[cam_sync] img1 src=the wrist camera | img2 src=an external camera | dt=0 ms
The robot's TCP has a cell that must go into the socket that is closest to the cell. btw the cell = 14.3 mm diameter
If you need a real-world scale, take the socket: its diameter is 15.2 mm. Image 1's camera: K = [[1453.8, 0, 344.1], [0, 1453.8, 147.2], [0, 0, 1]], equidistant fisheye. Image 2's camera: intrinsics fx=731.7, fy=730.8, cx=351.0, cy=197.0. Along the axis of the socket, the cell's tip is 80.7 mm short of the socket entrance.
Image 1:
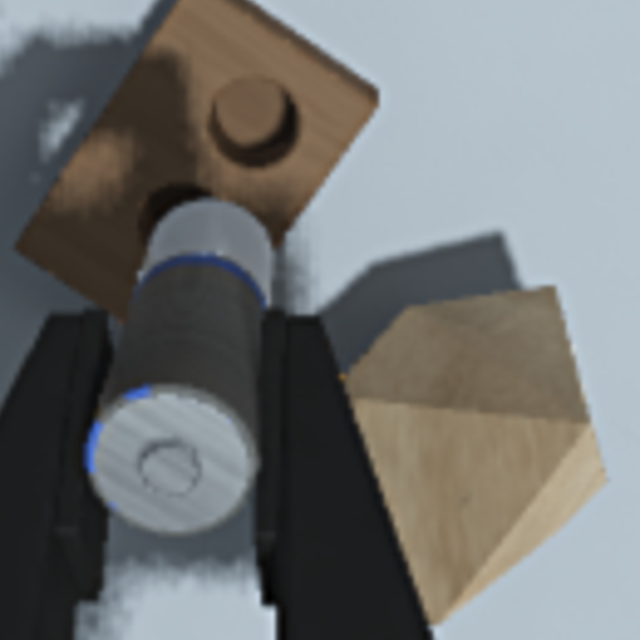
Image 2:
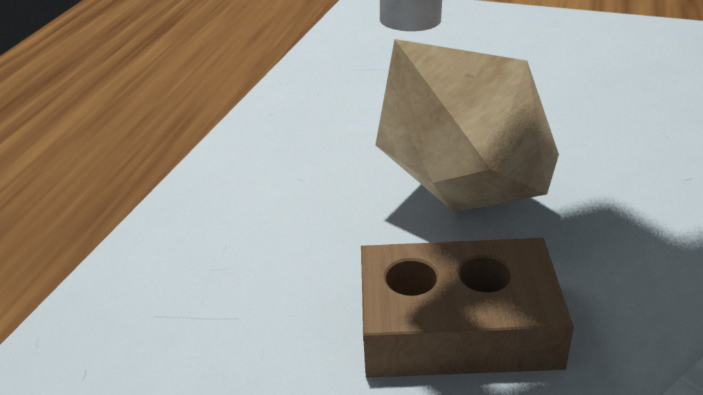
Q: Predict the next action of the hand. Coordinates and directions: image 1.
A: Swing the cell's tail end 4° up in the image, pivoting on its leading end. Then slide it straight in.

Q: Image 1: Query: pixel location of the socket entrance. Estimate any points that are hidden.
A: (253, 124)

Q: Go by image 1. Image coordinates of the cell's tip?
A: (211, 257)

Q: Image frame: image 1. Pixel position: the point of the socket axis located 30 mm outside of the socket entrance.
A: (241, 162)

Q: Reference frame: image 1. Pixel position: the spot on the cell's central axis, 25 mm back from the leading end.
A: (193, 344)

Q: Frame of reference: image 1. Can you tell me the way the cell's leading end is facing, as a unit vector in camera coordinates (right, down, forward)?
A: [-0.02, -0.27, 0.96]

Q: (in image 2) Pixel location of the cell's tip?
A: (410, 21)

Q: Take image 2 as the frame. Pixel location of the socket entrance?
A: (411, 276)

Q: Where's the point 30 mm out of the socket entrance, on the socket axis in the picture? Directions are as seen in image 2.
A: (410, 195)

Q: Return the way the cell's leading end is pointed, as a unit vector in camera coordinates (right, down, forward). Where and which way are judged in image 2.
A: [0.01, 0.83, 0.55]

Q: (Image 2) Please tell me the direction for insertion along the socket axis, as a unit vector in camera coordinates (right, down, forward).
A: [0.05, 0.80, 0.60]

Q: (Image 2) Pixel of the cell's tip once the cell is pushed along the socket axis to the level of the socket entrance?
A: (411, 275)

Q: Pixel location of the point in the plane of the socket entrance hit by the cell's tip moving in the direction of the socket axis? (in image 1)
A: (253, 125)
